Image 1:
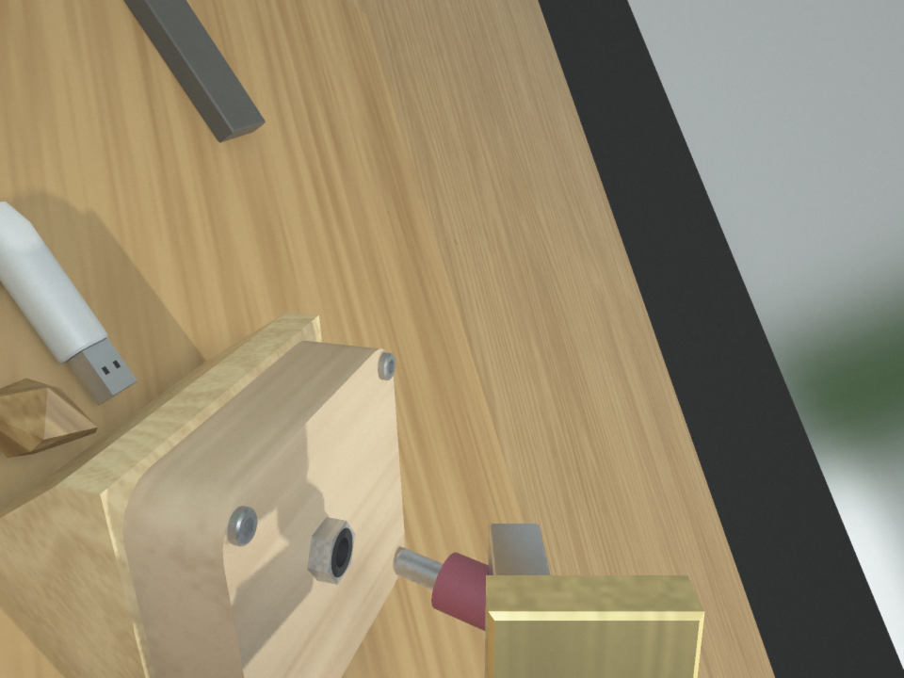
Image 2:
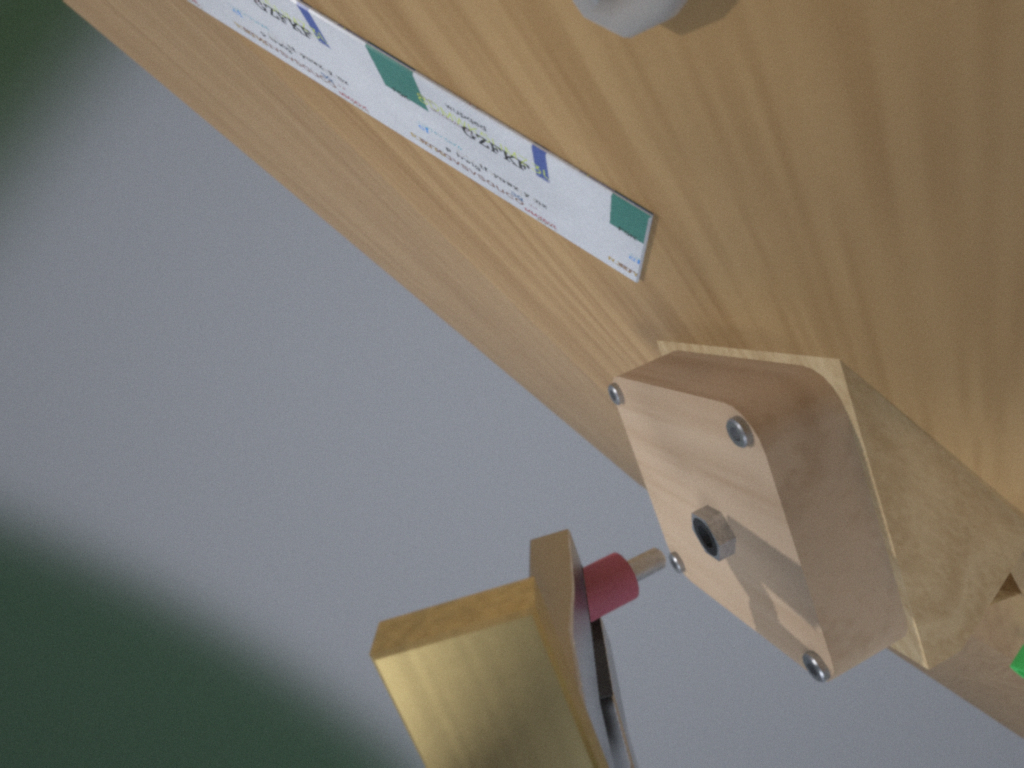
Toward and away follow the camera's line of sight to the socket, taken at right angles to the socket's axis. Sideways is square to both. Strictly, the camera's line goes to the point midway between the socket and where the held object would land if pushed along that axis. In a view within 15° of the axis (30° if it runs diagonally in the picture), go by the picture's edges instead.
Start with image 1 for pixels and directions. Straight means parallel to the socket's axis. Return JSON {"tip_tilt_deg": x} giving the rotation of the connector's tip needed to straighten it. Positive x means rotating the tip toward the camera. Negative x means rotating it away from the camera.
{"tip_tilt_deg": 4}
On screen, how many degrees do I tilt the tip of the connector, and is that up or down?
11°, down
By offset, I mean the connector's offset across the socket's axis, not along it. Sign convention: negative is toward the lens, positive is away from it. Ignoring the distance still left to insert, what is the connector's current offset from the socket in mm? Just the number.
0.8
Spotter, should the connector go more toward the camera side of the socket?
Yes
